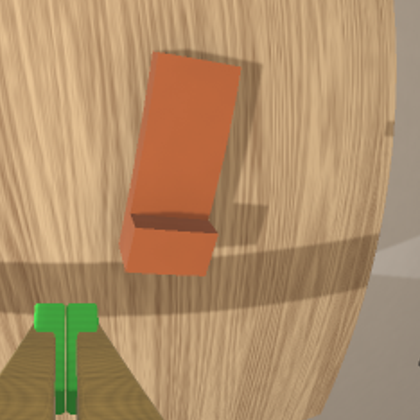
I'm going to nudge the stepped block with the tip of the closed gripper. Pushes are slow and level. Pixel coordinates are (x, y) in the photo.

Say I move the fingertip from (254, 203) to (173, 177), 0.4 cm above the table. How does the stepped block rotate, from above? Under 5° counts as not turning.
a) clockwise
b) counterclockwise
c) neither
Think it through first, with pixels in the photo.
In the photo, it goes mostly left.
The center of mass is at (176, 181). Projected to the push's height, it's at (173, 177).
The push's line passes through the center of mass.
Pushing left, through the center of mass, slides it with almost no turn.
Answer: c
